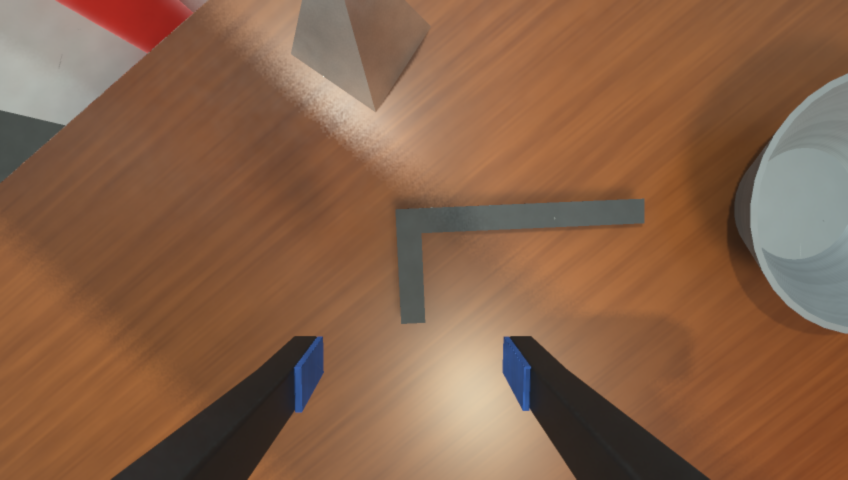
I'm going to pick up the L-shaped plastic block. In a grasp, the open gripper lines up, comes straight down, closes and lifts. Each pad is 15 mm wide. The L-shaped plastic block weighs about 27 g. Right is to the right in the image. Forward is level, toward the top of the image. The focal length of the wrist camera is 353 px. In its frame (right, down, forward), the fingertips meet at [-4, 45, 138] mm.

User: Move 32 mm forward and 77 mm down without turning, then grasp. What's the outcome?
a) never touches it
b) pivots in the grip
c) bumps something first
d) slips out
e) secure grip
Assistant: e
